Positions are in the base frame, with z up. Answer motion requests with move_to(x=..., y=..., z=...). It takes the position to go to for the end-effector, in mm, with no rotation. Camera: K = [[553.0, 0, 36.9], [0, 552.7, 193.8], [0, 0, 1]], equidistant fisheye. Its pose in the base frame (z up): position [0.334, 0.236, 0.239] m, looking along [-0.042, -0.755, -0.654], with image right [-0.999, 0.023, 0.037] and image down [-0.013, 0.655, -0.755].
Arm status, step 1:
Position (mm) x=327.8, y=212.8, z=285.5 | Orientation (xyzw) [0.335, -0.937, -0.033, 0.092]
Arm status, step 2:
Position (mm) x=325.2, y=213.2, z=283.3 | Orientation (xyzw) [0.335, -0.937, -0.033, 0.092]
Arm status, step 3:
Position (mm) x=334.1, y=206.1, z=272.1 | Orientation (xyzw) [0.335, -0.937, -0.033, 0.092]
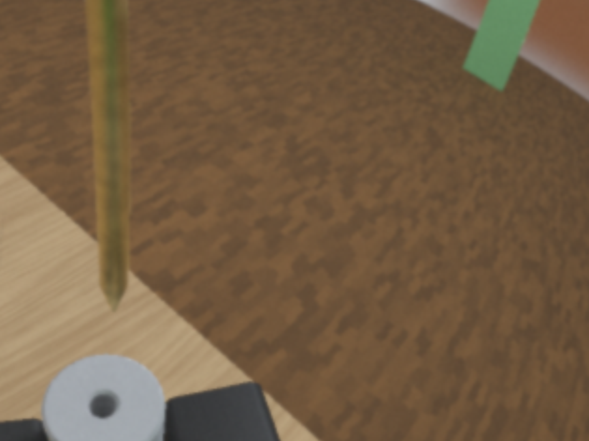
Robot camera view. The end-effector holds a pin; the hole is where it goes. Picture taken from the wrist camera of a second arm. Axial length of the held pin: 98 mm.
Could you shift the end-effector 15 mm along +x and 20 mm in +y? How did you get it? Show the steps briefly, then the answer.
Now at x=334.1, y=206.1, z=272.1
Move by x=15.0, y=20.0, z=0.0
x: 334.1 + 15.0 = 349.1
y: 206.1 + 20.0 = 226.1
z: 272.1 + 0.0 = 272.1
=> move_to(x=349.1, y=226.1, z=272.1)

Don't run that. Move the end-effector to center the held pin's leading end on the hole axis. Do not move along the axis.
move_to(x=336.0, y=208.9, z=271.7)

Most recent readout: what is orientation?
[0.335, -0.937, -0.033, 0.092]

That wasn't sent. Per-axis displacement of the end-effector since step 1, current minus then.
x=6.3, y=-6.7, z=-13.4
